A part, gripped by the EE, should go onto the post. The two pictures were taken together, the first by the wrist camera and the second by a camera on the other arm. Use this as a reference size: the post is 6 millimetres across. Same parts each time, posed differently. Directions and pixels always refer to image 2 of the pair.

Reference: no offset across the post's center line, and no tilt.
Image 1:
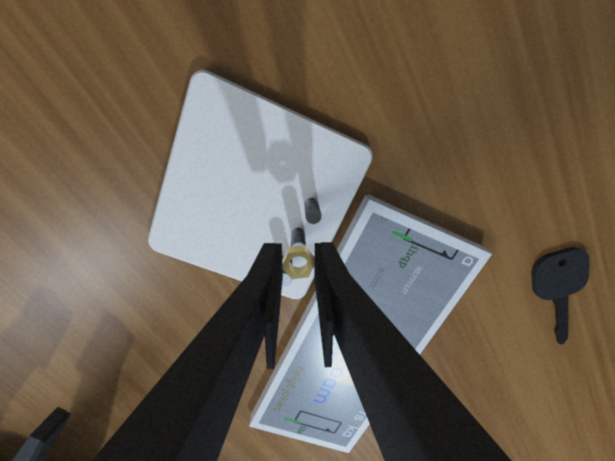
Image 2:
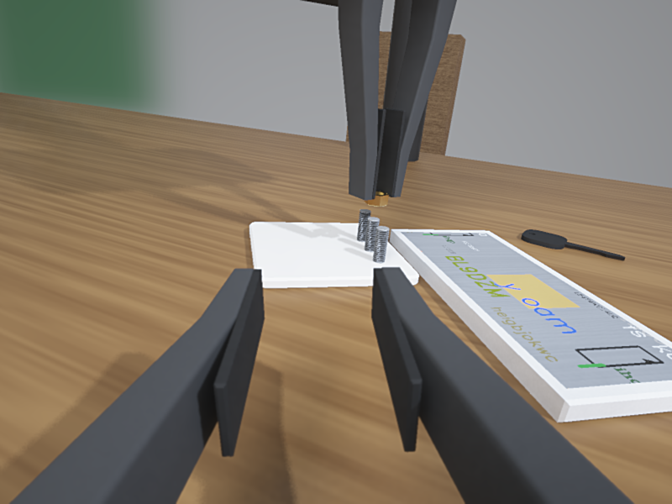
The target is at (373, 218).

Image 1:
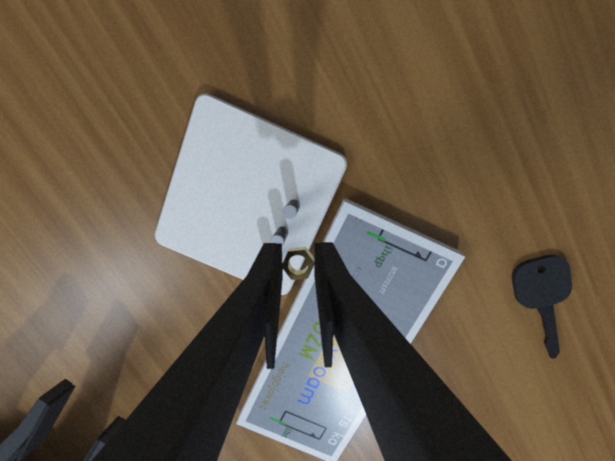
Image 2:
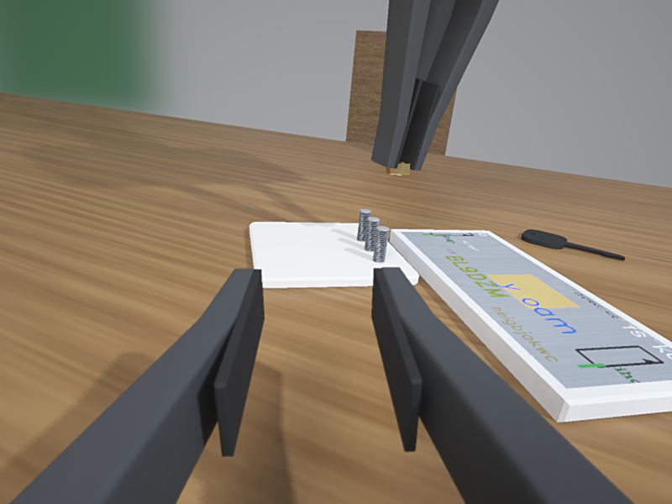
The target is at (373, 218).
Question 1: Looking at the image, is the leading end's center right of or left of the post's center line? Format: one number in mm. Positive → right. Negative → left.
8.2
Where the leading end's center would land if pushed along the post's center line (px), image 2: (391, 216)
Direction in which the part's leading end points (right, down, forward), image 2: [-0.03, 0.96, 0.28]
